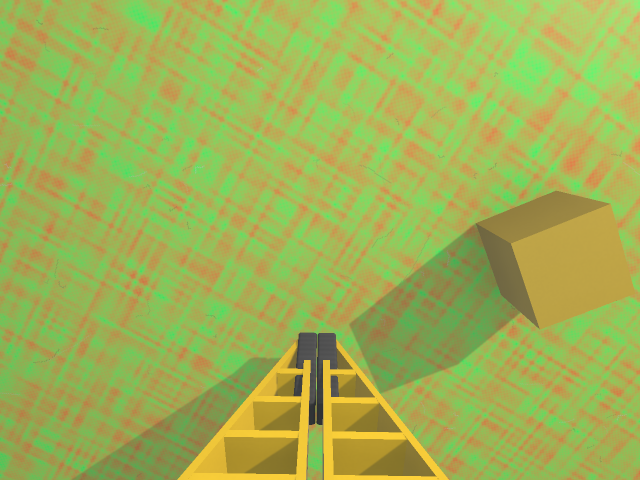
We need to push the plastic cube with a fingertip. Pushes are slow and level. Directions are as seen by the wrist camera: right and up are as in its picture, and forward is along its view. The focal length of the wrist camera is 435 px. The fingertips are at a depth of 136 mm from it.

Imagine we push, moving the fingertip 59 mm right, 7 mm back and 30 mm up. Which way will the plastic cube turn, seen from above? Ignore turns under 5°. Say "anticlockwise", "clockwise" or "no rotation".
clockwise

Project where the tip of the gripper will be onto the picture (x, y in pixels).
(516, 247)

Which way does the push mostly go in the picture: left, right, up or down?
right

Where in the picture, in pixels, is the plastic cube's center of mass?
(548, 255)

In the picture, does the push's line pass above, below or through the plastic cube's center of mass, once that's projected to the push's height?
Above it

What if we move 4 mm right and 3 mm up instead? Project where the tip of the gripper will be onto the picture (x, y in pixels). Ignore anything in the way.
(328, 333)

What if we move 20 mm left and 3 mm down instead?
(253, 352)

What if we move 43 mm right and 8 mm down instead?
(454, 368)
